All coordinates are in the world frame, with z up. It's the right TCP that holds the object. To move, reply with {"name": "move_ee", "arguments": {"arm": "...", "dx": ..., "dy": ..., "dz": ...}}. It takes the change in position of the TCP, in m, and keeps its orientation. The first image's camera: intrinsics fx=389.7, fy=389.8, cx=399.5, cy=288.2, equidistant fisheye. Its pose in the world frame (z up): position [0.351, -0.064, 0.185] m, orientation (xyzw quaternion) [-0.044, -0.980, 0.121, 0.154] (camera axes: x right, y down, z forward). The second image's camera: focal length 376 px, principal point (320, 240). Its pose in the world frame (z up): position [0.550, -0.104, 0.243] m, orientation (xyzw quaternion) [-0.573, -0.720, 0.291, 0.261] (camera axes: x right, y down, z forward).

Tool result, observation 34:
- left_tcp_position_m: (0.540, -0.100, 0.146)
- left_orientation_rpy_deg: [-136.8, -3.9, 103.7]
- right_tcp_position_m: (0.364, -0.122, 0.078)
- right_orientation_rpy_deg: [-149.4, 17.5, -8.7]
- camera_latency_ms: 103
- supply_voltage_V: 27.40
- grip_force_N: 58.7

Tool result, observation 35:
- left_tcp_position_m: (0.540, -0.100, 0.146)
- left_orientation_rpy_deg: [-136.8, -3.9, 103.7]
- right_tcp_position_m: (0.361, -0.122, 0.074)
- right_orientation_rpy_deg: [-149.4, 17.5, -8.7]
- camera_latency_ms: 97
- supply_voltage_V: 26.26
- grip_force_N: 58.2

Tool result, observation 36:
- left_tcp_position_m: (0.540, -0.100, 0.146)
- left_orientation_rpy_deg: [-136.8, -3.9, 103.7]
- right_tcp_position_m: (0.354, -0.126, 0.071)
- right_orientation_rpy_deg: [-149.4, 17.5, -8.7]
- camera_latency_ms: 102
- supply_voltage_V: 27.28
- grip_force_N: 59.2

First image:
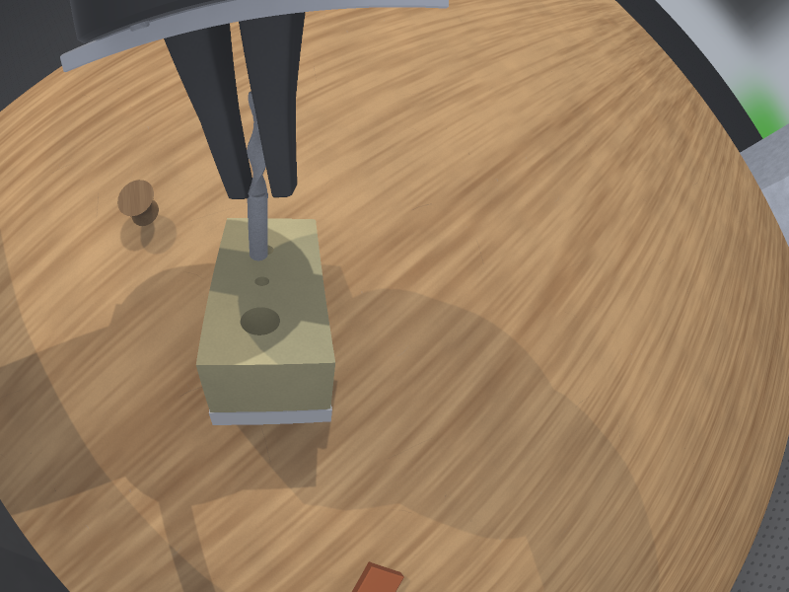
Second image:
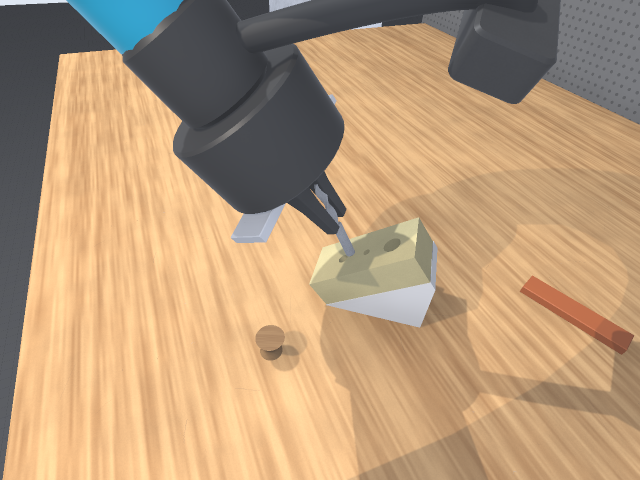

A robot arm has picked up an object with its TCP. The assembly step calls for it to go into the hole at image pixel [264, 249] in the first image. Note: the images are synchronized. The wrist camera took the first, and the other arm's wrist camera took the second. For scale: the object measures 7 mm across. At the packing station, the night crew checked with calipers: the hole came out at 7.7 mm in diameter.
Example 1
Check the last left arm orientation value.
[-136.8, -3.9, 103.7]
